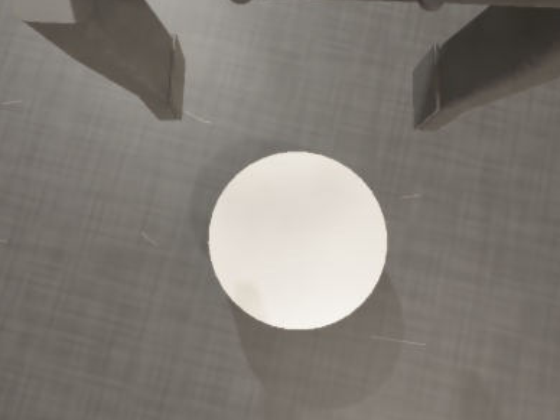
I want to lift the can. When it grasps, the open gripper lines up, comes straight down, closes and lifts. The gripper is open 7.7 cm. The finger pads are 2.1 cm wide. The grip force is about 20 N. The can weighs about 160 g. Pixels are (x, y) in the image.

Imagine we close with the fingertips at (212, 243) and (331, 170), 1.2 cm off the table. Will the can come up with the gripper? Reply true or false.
false
